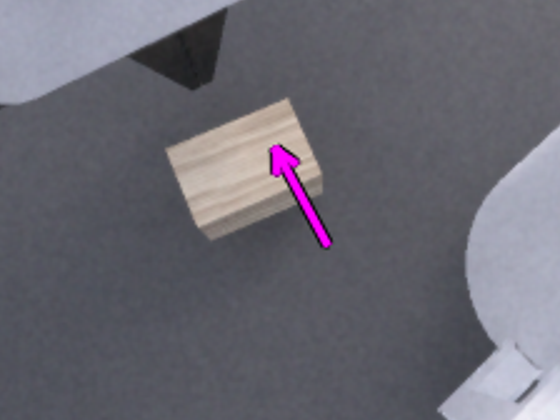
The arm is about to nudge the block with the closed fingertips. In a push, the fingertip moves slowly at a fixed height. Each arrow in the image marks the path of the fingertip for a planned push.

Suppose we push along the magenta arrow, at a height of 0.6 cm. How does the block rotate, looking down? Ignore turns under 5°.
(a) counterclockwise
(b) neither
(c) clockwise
a
